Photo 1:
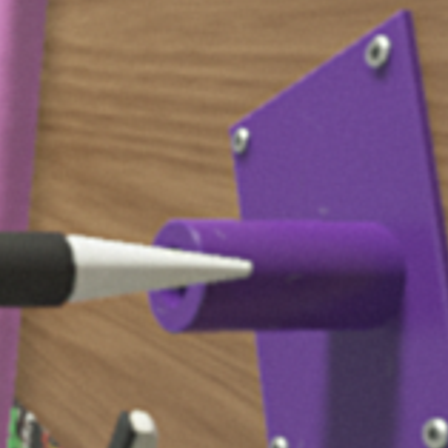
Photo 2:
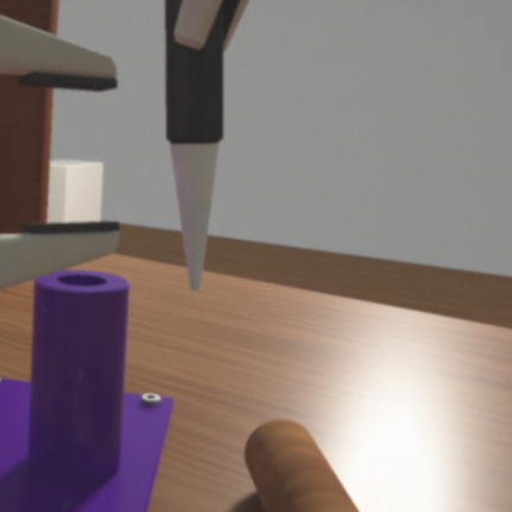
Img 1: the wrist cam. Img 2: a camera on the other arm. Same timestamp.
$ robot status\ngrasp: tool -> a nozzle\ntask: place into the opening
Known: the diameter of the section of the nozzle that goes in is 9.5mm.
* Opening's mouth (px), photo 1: x=172, y=276
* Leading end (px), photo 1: x=247, y=269
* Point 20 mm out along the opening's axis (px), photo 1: x=66, y=276
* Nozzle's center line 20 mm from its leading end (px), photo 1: x=121, y=269
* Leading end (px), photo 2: x=195, y=289
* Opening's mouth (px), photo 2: x=81, y=280
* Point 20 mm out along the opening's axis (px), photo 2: x=86, y=184
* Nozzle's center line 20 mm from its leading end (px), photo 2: x=194, y=187
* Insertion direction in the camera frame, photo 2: [-0.05, 0.99, 0.13]
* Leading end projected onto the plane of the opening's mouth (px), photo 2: x=194, y=295
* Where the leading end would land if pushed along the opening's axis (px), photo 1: x=254, y=269
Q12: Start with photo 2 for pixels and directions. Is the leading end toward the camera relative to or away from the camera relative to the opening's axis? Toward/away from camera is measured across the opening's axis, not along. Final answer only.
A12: Toward
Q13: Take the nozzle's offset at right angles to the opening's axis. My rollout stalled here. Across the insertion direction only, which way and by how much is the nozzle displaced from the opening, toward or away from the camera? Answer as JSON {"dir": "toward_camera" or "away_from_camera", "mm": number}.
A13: {"dir": "toward_camera", "mm": 7.3}
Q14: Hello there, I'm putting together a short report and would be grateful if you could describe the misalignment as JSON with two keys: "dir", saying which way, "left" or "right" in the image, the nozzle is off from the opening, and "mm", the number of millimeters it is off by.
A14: {"dir": "right", "mm": 22.8}
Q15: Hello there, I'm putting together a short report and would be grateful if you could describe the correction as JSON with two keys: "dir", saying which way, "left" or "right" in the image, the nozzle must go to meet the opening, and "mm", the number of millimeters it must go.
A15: {"dir": "left", "mm": 22.8}
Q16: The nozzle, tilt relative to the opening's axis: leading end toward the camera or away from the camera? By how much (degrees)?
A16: 1° toward
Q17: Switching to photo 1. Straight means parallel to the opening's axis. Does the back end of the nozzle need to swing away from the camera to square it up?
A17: No
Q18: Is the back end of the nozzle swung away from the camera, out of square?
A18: Yes
